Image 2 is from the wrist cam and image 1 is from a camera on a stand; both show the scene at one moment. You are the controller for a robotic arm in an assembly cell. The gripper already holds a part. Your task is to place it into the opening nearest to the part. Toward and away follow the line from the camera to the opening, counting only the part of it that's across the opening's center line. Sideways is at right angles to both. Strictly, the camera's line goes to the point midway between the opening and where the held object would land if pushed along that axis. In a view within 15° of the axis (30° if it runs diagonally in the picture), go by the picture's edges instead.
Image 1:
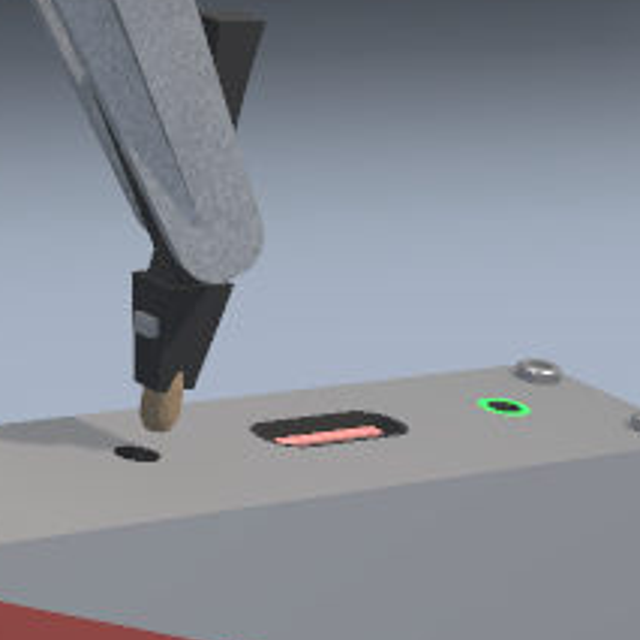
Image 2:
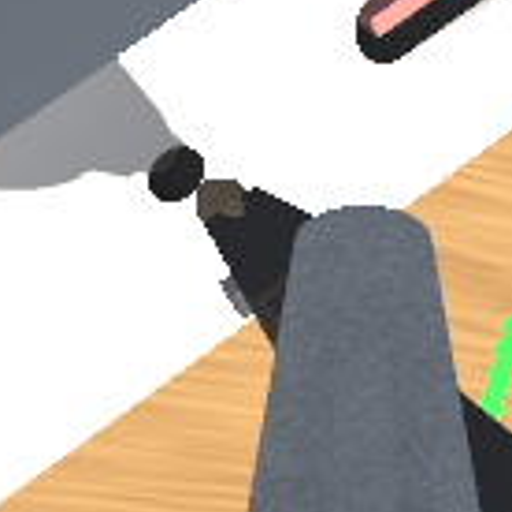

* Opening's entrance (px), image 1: [137, 453]
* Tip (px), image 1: [156, 428]
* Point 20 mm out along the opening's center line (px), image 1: [166, 289]
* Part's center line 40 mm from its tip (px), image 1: [215, 97]
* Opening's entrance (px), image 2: [176, 175]
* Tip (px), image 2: [210, 192]
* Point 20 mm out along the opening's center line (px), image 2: [285, 287]
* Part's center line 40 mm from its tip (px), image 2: [461, 447]
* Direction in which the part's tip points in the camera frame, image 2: [-0.51, -0.45, 0.73]
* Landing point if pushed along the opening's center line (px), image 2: [193, 175]
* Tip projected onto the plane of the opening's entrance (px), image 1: [151, 455]

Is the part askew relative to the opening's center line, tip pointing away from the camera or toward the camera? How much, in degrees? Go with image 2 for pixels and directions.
0 deg

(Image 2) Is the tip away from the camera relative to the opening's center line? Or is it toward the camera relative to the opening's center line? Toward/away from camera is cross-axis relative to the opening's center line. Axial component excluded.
Away

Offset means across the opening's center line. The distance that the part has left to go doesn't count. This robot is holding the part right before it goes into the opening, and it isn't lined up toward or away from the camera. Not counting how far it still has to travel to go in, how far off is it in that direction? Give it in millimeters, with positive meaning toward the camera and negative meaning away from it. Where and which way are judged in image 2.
-1.3 mm
